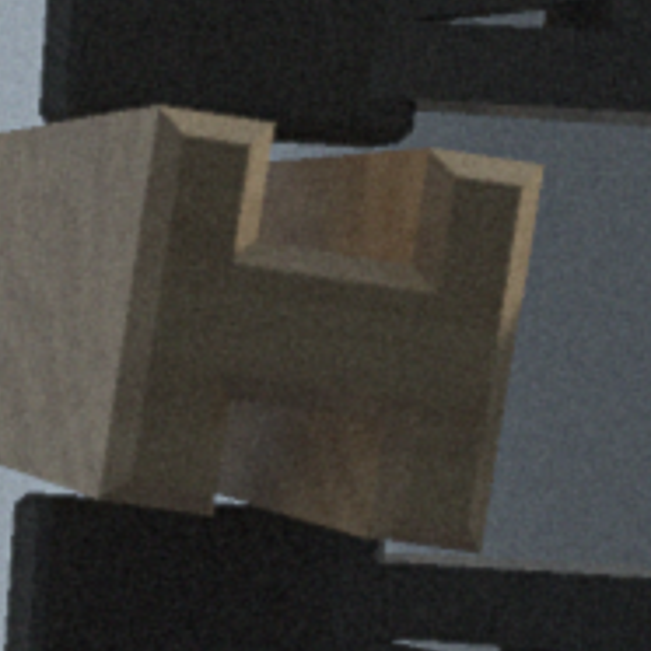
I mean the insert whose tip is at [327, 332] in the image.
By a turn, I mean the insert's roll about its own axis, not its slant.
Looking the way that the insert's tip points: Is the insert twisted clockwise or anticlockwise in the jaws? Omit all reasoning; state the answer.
Anticlockwise
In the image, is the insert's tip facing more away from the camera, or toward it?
Toward
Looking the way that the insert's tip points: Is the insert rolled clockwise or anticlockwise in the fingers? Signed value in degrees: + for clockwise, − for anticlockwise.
-5
